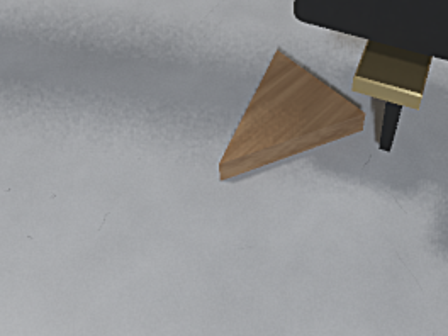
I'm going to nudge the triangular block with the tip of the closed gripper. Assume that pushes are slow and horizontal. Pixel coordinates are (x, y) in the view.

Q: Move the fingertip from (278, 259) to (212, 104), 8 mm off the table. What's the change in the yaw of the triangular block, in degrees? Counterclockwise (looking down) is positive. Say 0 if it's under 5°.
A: -51

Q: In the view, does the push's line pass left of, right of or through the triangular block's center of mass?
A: Left of it

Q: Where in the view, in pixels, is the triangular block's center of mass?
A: (288, 114)

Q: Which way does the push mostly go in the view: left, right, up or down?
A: up
